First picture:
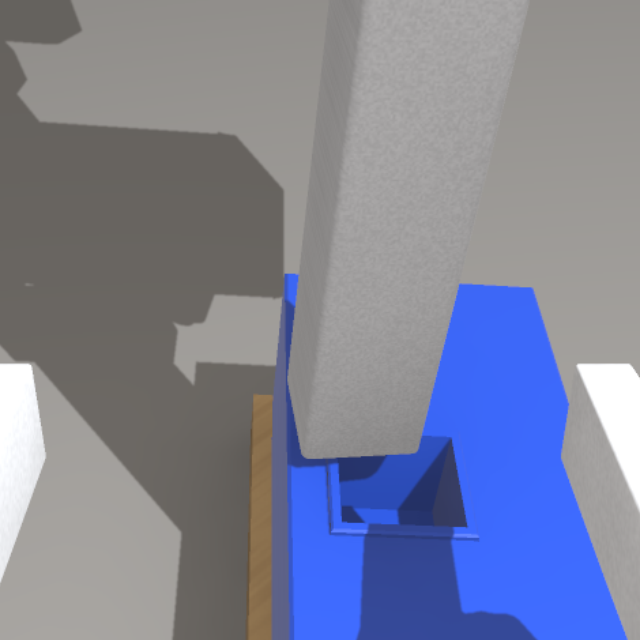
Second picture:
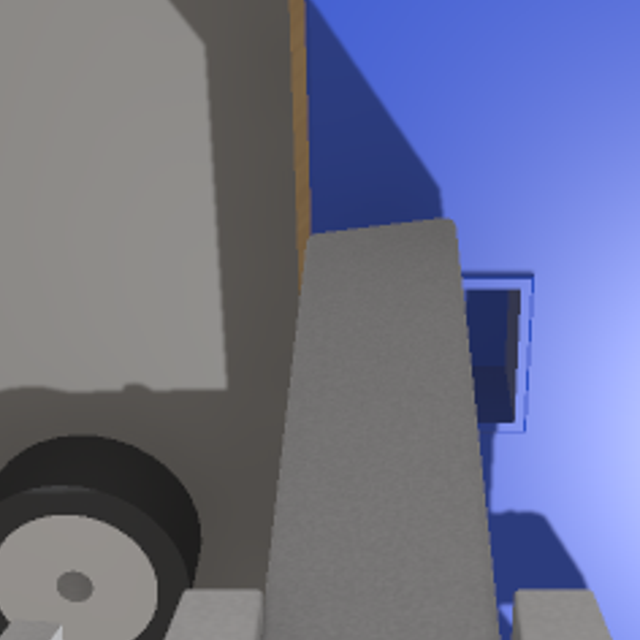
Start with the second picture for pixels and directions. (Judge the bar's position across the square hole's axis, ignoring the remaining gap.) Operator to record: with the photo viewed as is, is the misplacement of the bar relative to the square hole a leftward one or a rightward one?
Leftward
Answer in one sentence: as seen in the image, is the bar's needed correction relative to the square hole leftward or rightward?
Its needed correction is rightward.
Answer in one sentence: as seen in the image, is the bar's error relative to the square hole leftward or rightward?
Its error is leftward.
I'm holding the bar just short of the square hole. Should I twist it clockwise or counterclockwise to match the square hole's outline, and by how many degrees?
Clockwise, 7.4 degrees.
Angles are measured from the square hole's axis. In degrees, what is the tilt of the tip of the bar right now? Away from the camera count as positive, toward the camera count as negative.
-2.5°
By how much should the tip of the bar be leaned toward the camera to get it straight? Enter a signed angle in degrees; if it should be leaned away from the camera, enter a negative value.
-2.5°
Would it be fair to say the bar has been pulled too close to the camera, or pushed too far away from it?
pulled
